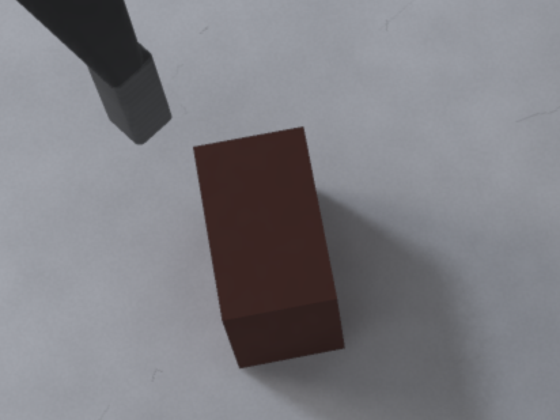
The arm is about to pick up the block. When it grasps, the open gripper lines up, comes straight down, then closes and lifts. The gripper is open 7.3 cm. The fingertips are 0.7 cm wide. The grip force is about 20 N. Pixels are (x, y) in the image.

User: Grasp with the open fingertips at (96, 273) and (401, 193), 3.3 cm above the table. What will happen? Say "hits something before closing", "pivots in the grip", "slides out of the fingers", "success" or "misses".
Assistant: success
